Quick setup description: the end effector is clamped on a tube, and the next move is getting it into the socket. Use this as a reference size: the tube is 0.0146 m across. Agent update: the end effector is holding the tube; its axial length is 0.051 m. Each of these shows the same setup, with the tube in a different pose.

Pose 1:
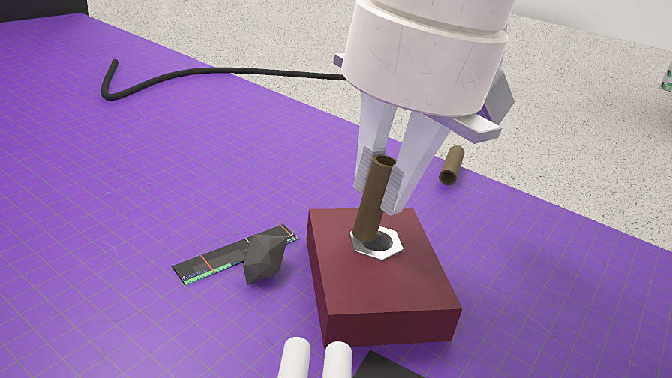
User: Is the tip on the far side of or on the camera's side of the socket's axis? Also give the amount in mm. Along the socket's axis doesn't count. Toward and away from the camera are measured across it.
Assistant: 2.3 mm to the far side

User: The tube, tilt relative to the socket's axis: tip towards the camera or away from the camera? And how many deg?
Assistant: 2° towards

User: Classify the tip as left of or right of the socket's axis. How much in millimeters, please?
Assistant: 7.8 mm left
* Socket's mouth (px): (376, 240)
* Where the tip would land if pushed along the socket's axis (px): (363, 235)

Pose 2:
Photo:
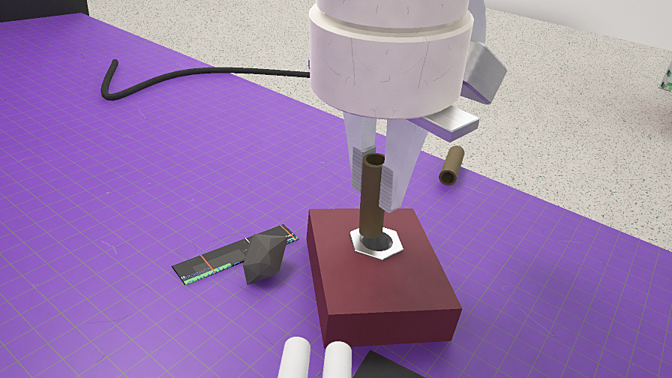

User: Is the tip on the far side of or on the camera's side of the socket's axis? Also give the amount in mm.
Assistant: 5.1 mm to the far side

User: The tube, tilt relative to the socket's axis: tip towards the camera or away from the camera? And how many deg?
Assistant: 5° away

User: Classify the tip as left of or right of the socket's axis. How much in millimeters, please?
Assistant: 4.3 mm left
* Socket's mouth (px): (376, 240)
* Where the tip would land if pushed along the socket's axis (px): (370, 233)

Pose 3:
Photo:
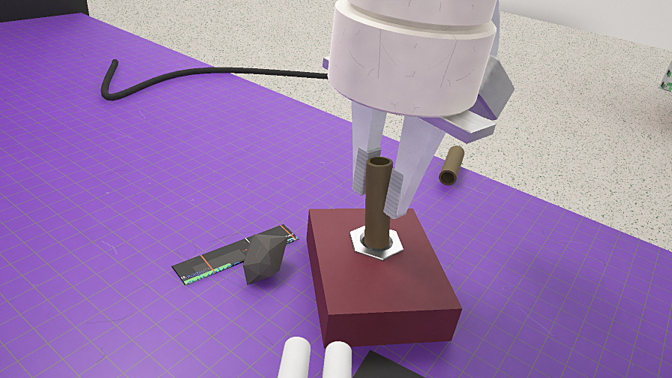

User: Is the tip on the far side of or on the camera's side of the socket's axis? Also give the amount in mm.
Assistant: 4.7 mm to the camera's side

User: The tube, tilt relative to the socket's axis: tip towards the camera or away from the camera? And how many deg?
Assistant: 6° towards
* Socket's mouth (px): (376, 240)
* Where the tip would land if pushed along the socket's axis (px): (376, 245)

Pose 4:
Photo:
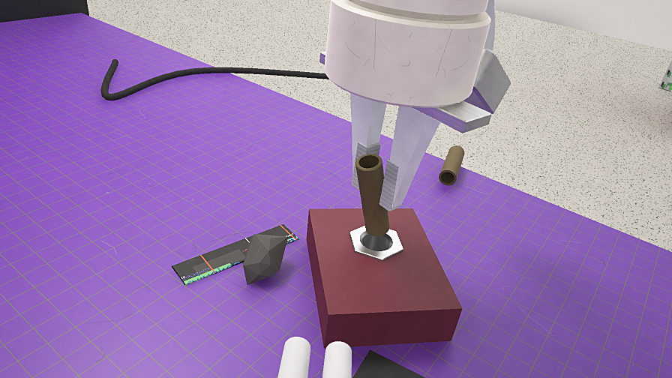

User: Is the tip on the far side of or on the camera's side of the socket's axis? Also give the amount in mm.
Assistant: 6.2 mm to the far side

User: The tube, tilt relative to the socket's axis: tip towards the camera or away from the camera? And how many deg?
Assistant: 12° away
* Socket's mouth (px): (376, 240)
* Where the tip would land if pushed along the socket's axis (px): (376, 233)

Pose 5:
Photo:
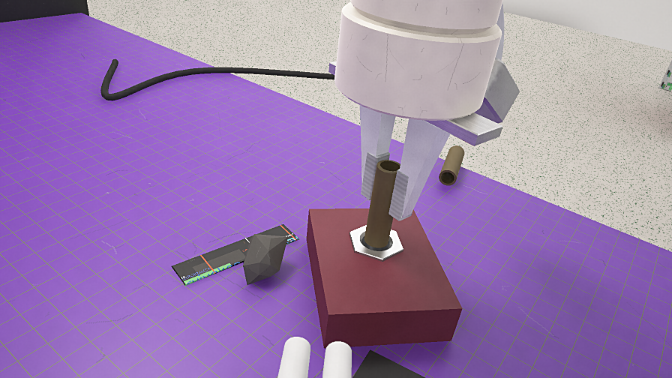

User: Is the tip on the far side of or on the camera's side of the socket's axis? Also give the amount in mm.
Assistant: 0.0 mm

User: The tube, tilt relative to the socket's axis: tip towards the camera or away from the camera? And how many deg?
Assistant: 0°

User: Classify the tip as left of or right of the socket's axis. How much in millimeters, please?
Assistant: 0.0 mm
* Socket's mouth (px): (376, 240)
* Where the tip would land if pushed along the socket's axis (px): (376, 240)

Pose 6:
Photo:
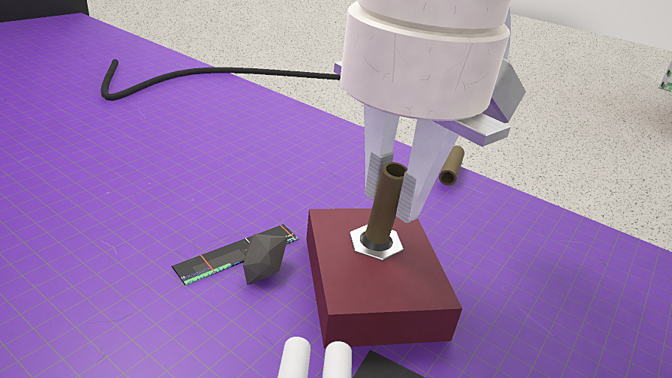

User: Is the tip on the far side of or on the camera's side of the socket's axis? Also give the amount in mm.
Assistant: 3.3 mm to the far side

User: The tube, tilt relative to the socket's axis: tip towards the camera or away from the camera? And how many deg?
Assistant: 9° away

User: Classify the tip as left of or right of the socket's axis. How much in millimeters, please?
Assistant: 0.0 mm
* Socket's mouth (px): (376, 240)
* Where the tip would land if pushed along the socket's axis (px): (376, 236)

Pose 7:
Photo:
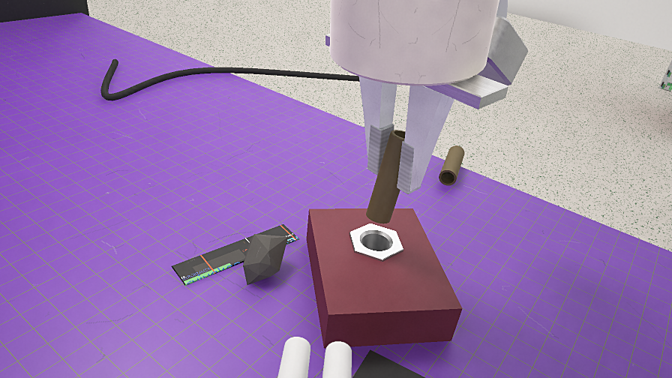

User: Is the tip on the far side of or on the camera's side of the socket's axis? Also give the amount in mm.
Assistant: 1.5 mm to the camera's side

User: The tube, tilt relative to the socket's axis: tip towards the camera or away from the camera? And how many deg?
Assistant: 7° towards

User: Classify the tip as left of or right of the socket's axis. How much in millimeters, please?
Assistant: 1.4 mm left
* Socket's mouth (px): (376, 240)
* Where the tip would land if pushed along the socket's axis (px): (373, 241)

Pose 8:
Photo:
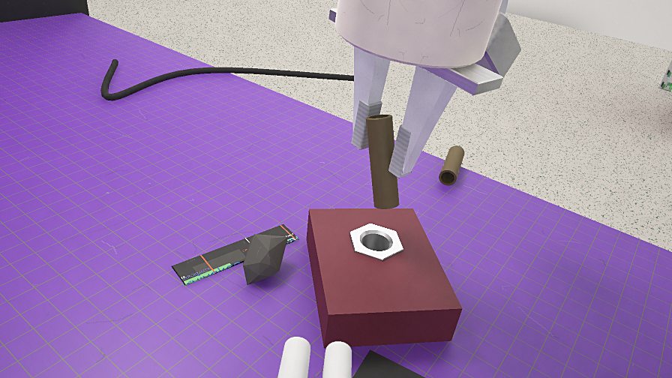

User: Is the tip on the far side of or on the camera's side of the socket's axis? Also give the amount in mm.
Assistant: 3.2 mm to the far side

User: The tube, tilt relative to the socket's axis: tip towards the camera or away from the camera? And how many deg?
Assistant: 14° towards

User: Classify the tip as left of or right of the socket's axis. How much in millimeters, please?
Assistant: 2.1 mm right
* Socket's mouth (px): (376, 240)
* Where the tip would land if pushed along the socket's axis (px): (380, 237)
